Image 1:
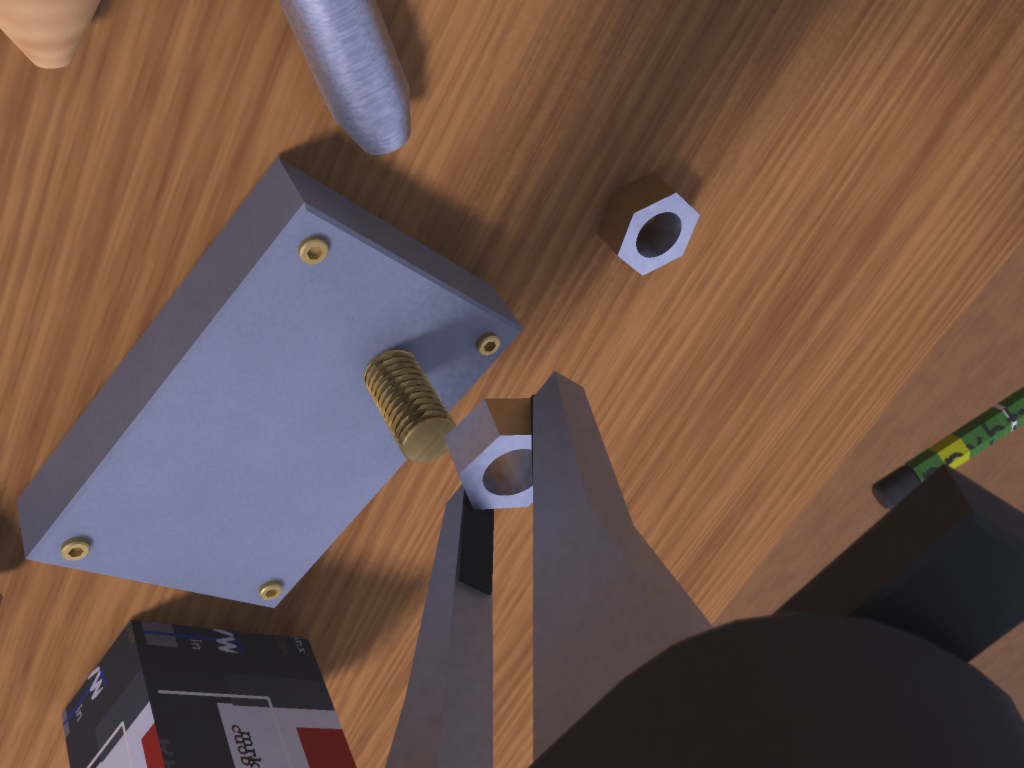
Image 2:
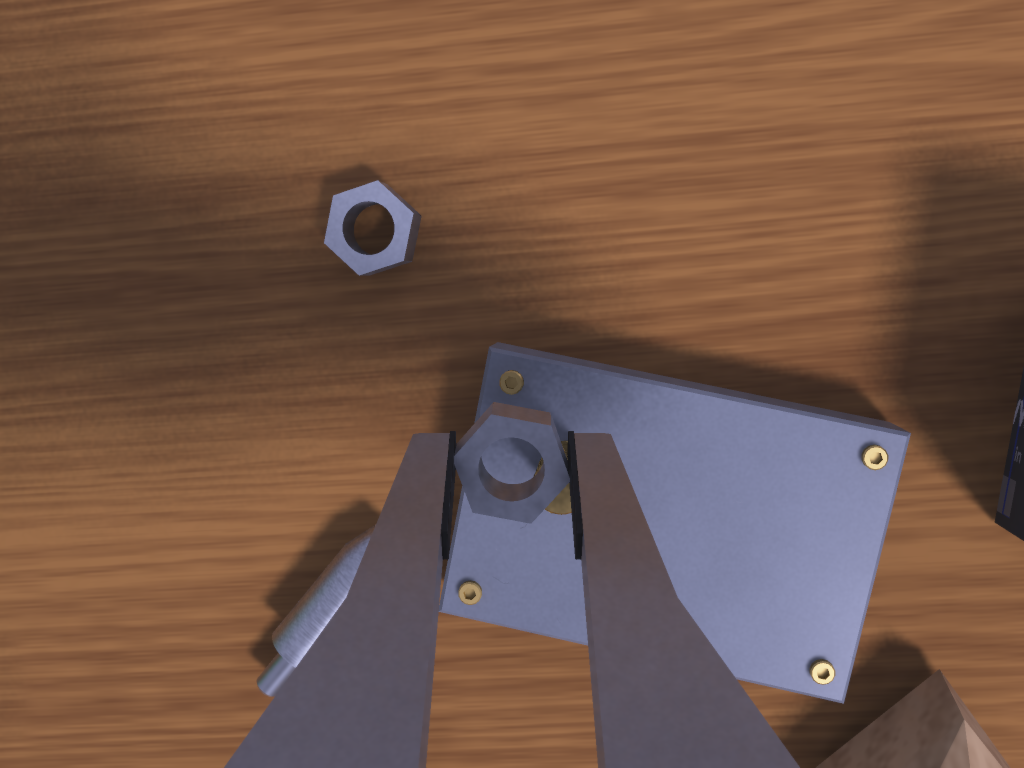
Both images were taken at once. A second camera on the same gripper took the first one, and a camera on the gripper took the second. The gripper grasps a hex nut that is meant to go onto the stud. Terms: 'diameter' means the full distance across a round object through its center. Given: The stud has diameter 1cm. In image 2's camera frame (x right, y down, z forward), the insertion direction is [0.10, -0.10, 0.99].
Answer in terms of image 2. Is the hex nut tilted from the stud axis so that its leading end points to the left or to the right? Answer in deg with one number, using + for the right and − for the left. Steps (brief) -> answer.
Leading end at [512, 454]
10 mm back along its center line: [511, 472]
If it were straight, that would be at [506, 465]
The difference has a component of 4.9 px to the right
At about 6.55 px/mm, that's 4.9 / 6.55 = 0.7 mm
Its tail end leans asin(0.7 / 10) = 4° that way, so its leading end points to the left
Answer: -4
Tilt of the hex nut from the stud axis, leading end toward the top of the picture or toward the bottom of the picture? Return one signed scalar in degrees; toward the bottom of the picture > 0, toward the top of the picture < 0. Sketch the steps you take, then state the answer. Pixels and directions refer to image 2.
Leading end at [512, 454]
10 mm back along its center line: [511, 472]
If it were straight, that would be at [506, 465]
The difference has a component of 7.2 px toward the bottom of the picture
At about 6.49 px/mm, that's 7.2 / 6.49 = 1.1 mm
Its tail end leans asin(1.1 / 10) = 6° that way, so its leading end points toward the top of the picture
Answer: -6
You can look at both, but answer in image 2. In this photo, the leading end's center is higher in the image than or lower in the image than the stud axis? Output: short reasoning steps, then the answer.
Leading end at [512, 454], stud at [561, 486]
Gap along the axis ≈ 5.5 mm
Pushed straight on, it lands at [516, 448]
Its miss has a component of 37.6 px toward the top of the picture
Scale that way ≈ 5.9 px/mm
Offset = 37.6 / 5.9 = 6.4 mm
Answer: higher
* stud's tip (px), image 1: [430, 441]
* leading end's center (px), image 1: [498, 434]
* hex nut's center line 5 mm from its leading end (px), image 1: [507, 456]
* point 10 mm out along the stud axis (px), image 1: [454, 484]
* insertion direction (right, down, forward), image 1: [-0.43, -0.62, 0.66]
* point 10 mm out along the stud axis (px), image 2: [557, 499]
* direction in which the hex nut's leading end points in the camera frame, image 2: [0.03, -0.21, 0.98]
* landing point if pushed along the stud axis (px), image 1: [483, 412]
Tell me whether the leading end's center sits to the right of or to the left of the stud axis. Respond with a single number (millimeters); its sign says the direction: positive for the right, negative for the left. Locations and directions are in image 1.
+9.9
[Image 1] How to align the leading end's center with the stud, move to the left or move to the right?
left
